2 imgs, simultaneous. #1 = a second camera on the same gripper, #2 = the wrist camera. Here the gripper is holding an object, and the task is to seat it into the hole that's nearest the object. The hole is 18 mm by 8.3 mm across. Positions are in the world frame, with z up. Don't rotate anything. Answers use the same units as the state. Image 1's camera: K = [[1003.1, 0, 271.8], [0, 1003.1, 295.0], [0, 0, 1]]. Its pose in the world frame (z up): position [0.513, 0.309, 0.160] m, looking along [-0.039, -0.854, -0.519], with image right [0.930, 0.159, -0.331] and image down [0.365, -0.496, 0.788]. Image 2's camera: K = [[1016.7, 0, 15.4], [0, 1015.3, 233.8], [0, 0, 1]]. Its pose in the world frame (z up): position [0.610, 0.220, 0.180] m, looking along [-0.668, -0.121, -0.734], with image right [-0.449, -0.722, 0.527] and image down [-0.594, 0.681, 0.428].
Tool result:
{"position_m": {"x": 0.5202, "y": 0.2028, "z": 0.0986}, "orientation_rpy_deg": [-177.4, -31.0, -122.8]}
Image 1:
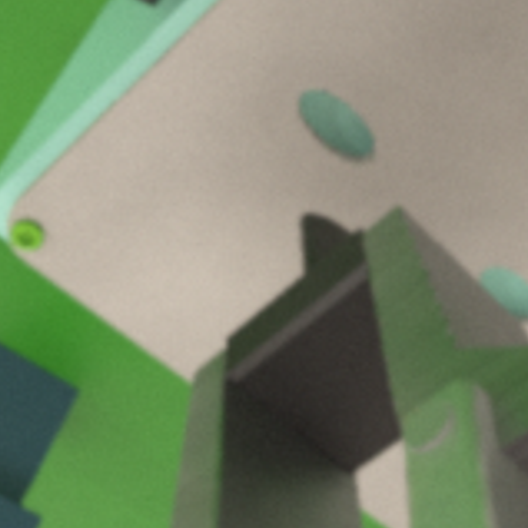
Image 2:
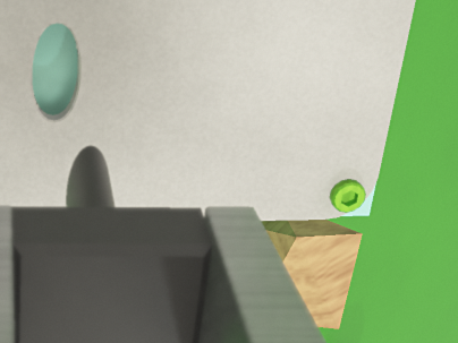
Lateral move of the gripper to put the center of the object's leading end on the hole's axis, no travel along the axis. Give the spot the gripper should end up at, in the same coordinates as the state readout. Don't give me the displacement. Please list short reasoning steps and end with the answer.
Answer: Now at {"x": 0.5202, "y": 0.2028, "z": 0.0986}
Move by {"x": 0.0025, "y": -0.0007, "z": -0.0004}
x: 0.5202 + 0.0025 = 0.5227
y: 0.2028 - 0.0007 = 0.2021
z: 0.0986 - 0.0004 = 0.0982
Final answer: {"x": 0.5227, "y": 0.2021, "z": 0.0982}
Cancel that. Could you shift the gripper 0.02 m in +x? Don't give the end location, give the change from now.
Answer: {"x": 0.0200, "y": 0.0000, "z": 0.0000}
